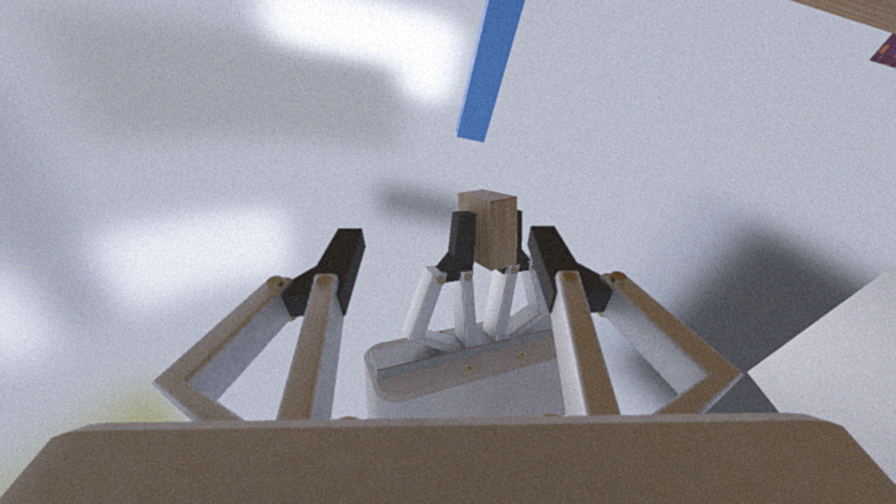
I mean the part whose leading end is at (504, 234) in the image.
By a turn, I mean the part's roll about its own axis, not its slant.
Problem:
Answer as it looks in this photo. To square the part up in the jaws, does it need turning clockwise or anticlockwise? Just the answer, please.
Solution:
Clockwise
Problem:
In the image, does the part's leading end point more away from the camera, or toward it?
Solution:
Toward
